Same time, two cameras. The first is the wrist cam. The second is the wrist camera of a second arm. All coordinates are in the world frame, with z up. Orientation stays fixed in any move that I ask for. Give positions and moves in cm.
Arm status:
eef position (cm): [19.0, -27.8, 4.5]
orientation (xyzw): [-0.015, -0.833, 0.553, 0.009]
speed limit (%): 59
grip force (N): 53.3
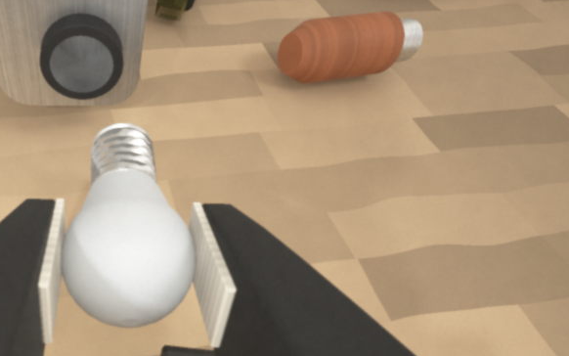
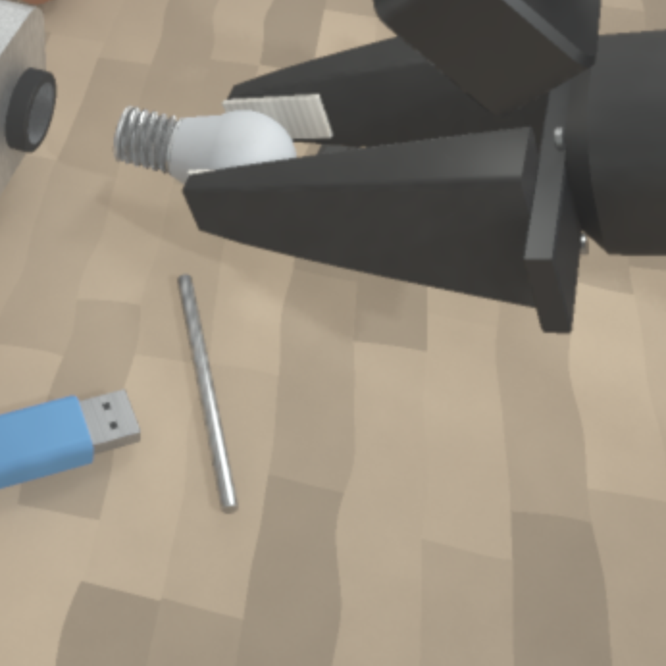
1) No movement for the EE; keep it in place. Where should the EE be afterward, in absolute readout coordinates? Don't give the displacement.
[19.0, -27.8, 4.5]
